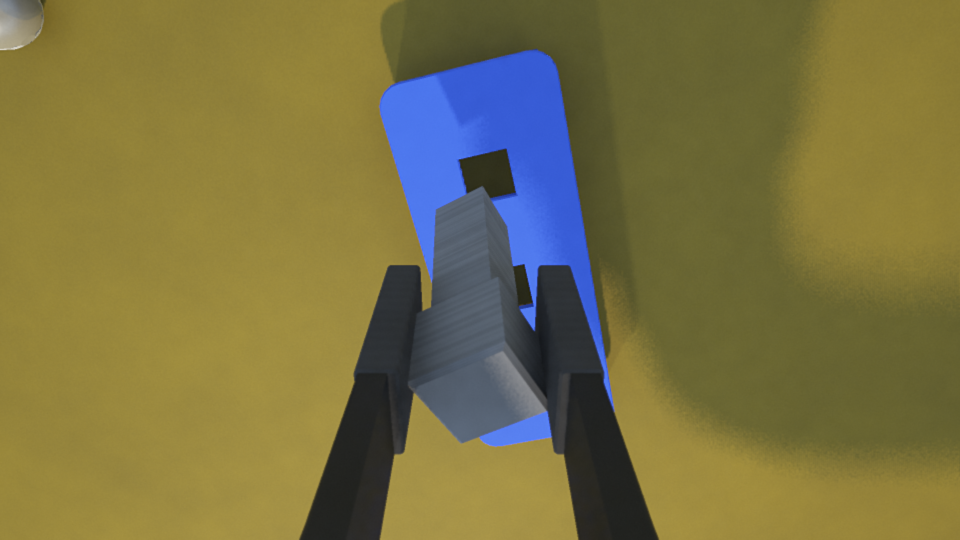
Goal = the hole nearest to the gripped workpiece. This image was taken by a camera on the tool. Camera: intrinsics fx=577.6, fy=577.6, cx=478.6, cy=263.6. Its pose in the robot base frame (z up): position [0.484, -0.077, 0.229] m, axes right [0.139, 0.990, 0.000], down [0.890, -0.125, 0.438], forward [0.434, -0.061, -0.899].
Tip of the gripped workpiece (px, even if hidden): (471, 216)
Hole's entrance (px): (487, 177)
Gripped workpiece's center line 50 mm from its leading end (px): (478, 345)
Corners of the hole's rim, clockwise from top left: (458, 159), (506, 148), (516, 195), (469, 205)
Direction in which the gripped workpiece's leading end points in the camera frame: [-0.04, -0.58, 0.81]
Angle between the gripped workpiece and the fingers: 10 deg
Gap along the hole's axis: 24.7 mm
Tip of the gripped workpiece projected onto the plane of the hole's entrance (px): (472, 187)
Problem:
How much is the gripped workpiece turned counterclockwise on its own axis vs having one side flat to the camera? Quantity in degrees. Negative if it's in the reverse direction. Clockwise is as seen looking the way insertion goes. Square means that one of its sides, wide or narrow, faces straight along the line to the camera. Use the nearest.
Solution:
26
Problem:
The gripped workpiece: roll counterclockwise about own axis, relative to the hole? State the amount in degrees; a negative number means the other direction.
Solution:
16
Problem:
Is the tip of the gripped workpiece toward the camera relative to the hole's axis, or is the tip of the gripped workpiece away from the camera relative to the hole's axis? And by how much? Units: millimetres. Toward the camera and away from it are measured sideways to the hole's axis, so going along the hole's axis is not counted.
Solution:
Away, 3.0 mm
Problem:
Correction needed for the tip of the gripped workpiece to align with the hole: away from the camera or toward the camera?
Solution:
Toward
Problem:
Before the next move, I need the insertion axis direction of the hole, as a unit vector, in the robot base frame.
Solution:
[0.00, 0.00, -1.00]
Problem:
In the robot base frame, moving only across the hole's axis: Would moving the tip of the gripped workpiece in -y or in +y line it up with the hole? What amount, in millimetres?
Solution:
+y, 5.0 mm
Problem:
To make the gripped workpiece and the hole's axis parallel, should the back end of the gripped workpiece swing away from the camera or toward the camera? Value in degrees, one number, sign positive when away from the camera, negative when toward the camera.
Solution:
-10
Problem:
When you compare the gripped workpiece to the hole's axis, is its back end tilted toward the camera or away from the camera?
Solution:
Away
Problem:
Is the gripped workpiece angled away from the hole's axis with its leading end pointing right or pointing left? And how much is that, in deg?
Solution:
Left, 2 deg
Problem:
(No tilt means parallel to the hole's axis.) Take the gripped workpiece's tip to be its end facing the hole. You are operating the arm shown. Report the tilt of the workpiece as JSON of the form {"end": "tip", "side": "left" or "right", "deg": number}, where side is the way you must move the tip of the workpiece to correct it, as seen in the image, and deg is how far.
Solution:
{"end": "tip", "side": "right", "deg": 2}
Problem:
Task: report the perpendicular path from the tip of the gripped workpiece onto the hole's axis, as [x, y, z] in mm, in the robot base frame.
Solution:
[-2.3, 5.0, 0.0]
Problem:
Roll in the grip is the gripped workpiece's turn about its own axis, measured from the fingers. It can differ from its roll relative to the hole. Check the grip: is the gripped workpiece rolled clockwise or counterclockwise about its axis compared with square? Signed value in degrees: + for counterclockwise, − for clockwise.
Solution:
29
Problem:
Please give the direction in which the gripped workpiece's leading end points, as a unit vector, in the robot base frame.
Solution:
[-0.17, -0.01, -0.98]
